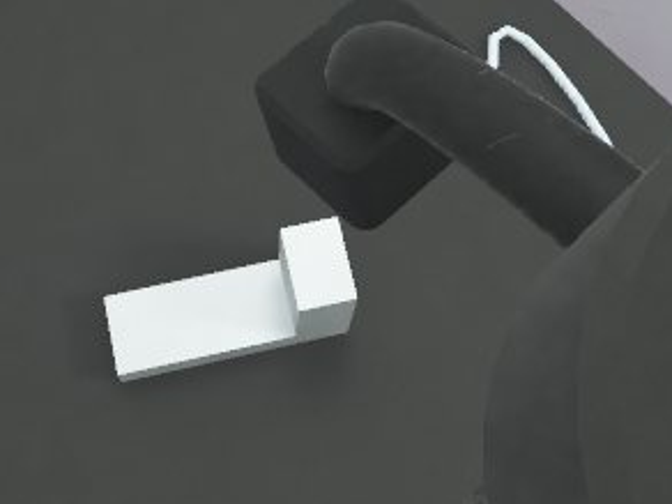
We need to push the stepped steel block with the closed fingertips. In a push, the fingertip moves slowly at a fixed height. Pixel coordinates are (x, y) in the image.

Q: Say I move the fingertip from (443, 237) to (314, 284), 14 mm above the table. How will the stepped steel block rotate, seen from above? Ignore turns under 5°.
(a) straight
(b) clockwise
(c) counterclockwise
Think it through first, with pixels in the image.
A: In the image, it goes mostly left.
The center of mass is at (261, 300).
The push's line passes through the center of mass.
Pushing left, through the center of mass, slides it with almost no turn.
Answer: a
